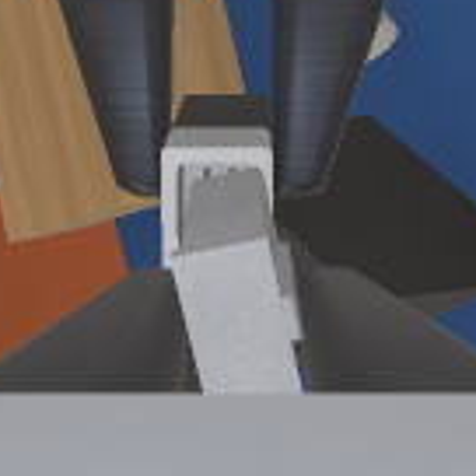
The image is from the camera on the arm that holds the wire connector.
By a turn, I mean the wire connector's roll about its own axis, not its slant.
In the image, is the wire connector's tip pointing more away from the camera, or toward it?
away

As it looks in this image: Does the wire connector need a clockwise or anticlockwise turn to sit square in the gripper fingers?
clockwise

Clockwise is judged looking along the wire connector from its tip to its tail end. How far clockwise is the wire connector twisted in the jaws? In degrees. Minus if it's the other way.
12.4

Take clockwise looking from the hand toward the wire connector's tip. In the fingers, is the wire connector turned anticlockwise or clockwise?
anticlockwise
